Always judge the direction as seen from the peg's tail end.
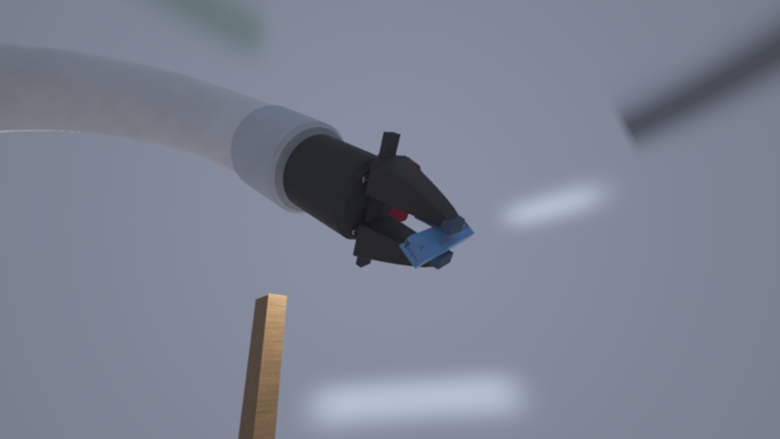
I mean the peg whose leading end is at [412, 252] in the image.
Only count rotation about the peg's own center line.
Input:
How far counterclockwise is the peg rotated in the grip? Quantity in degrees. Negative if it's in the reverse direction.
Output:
28
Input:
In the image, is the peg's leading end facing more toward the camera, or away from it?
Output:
Toward
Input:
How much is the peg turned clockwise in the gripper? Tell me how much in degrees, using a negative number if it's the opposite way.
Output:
-28
